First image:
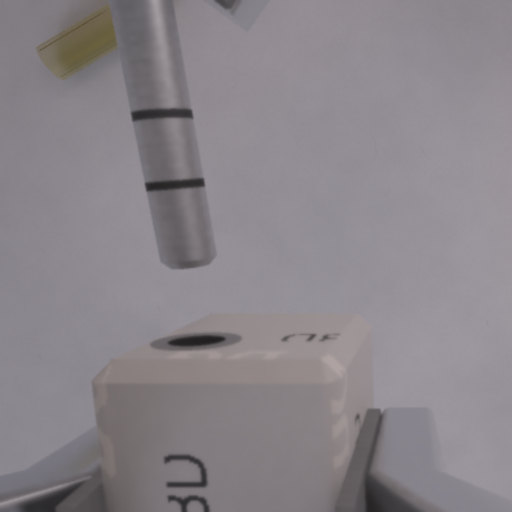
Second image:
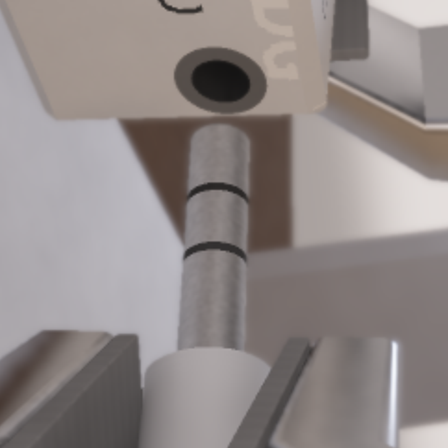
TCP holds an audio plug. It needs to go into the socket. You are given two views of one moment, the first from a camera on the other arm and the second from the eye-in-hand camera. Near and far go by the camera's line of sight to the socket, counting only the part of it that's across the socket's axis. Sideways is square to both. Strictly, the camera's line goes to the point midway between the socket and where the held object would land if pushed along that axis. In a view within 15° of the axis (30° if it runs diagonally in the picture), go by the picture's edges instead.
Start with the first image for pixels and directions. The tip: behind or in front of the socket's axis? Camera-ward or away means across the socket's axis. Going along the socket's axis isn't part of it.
In front
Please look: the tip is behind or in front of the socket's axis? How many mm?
In front, 1.3 mm
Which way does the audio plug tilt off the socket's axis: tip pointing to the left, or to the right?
Right
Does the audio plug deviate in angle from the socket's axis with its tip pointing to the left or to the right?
Right
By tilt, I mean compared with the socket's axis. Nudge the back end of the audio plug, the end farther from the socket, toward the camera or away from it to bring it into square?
Away from it
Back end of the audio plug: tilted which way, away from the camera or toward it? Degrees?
Toward the camera, 2°
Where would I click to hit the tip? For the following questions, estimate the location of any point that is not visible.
[190, 266]
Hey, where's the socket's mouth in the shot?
[197, 341]
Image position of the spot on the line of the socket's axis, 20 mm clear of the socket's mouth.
[184, 175]
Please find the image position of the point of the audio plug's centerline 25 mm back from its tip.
[148, 38]
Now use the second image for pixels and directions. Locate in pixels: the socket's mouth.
[220, 81]
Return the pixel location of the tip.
[220, 136]
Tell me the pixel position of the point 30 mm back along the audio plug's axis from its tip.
[209, 377]
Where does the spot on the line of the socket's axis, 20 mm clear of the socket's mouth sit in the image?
[197, 211]
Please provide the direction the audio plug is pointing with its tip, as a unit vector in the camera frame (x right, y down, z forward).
[-0.11, -0.80, 0.59]
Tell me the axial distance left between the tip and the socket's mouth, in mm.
9.4 mm
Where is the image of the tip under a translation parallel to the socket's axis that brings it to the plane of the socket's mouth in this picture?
[230, 78]
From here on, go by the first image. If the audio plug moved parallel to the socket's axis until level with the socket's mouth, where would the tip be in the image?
[196, 343]
